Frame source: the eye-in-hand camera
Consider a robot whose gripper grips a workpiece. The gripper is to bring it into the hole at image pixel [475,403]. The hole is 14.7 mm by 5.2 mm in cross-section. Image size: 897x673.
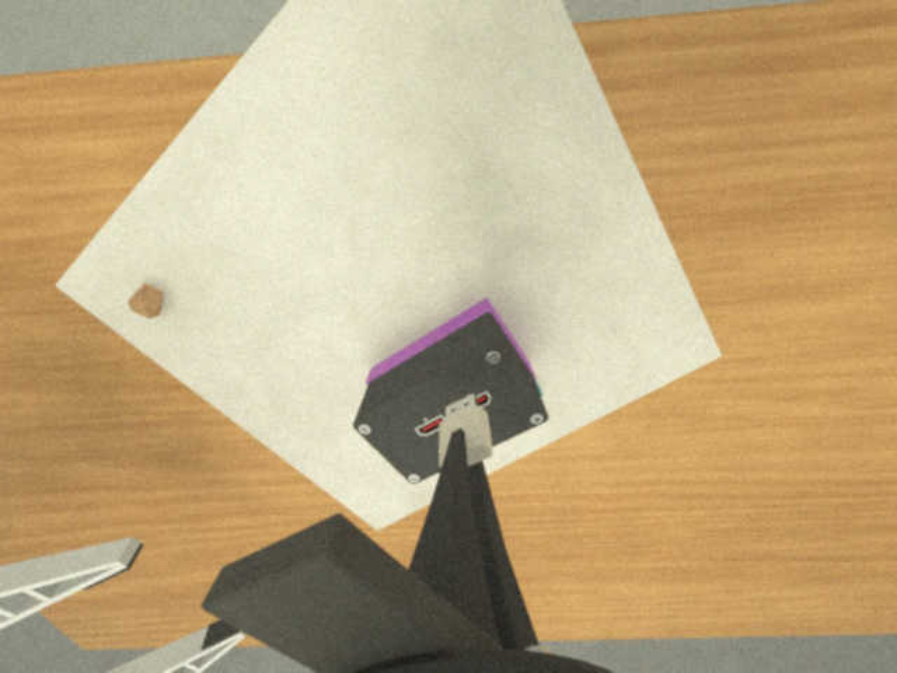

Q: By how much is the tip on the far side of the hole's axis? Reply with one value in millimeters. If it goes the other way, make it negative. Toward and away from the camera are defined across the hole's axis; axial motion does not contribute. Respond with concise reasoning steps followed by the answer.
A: Tip at (462, 403), hole at (475, 403)
Gap along the axis ≈ 14.6 mm
Pushed straight in, it lands at (461, 383)
Its miss has a component of 20.9 px closer to the camera
Scale that way ≈ 1.74 px/mm
Offset = 20.9 / 1.74 = 12.0 mm
Answer: -12.0

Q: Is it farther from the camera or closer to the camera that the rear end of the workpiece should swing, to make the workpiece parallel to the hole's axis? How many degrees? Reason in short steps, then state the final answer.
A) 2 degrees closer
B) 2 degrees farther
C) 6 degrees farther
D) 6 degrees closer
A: If it were straight, the workpiece would be seen about 38° from end-on
It's seen about 44° from end-on
Its rear end leans 44 - 38 = 6° farther from the camera, so its tip points closer to the camera
Answer: D

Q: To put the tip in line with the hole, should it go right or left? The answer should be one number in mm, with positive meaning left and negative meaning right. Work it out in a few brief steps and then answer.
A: Tip at (462, 403), hole at (475, 403)
Gap along the axis ≈ 14.6 mm
Pushed straight in, it lands at (461, 383)
Its miss has a component of 12.4 px left
Scale that way ≈ 2.13 px/mm
Offset = 12.4 / 2.13 = 5.8 mm
Answer: -5.8

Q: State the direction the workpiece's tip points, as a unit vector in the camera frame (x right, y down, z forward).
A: [-0.01, -0.55, 0.83]

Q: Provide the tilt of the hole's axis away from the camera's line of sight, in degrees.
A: 38

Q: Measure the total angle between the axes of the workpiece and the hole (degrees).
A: 6
